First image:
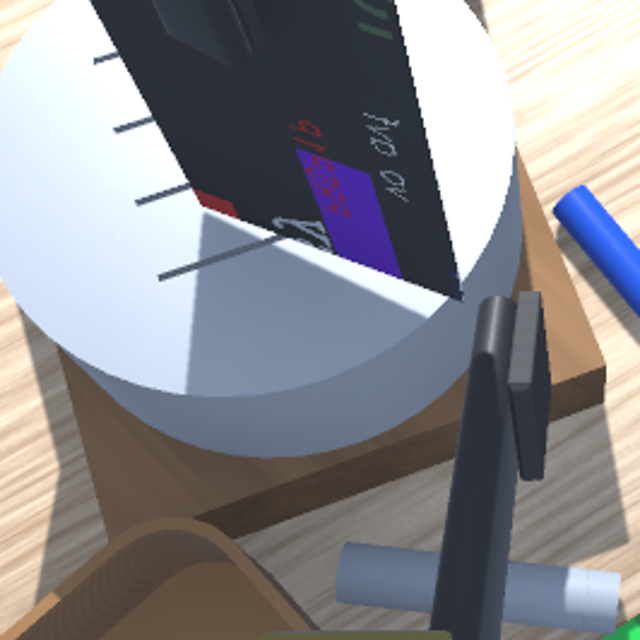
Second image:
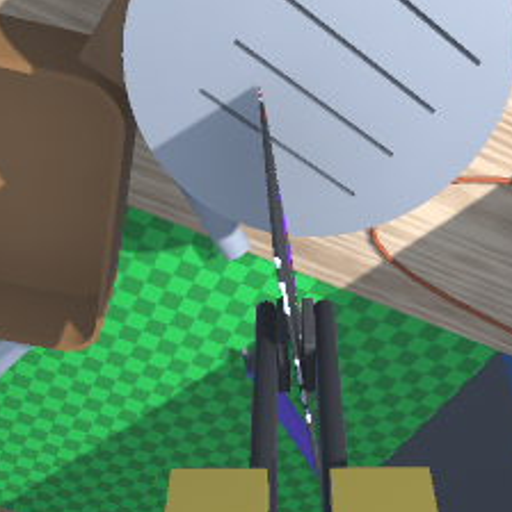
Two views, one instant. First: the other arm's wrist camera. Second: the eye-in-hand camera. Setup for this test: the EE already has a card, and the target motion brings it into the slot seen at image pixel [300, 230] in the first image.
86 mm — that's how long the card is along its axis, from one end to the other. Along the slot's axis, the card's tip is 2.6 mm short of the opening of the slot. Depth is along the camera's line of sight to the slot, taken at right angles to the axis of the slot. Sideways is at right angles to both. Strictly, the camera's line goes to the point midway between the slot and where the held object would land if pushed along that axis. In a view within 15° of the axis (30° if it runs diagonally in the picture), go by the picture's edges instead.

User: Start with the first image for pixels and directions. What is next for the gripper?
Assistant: Swing the card's tail end 5 degrees toward the camera, pivoting on its tip. Twist it 44 degrees counterclockwise, as seen from its tail end. Move the card 3 mm left and 8 mm away from the camera. Then slide it straight in.

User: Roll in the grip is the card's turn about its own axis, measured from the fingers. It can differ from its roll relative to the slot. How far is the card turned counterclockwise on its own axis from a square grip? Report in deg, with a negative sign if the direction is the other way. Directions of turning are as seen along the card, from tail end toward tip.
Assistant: 7

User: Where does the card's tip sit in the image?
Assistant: [330, 251]

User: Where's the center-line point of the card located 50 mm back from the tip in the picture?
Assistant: [268, 97]

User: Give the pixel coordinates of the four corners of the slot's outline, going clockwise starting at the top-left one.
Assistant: [162, 273], [433, 181], [435, 187], [164, 280]

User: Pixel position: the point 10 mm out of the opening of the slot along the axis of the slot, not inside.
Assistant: [290, 207]

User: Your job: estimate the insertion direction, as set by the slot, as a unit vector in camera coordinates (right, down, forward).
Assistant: [-0.01, 0.36, 0.93]

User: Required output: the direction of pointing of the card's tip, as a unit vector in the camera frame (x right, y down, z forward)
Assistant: [0.02, 0.44, 0.90]

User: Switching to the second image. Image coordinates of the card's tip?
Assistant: [275, 176]

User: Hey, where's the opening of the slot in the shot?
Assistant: [280, 145]

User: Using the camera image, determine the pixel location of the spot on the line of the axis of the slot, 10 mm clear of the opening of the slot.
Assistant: [280, 162]

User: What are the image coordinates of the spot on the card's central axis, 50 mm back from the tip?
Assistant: [287, 271]

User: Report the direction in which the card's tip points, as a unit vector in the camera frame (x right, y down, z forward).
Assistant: [-0.02, -0.59, 0.81]

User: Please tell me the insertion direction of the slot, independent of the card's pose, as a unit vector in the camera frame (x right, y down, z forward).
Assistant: [0.04, -0.65, 0.76]

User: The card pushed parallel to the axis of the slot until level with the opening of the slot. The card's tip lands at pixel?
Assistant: [275, 171]

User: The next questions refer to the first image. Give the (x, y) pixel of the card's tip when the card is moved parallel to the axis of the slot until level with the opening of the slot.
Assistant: [333, 257]

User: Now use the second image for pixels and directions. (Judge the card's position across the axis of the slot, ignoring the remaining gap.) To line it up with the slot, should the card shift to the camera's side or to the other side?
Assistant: the camera's side

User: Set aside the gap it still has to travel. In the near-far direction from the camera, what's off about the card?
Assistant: It's too far from the camera.
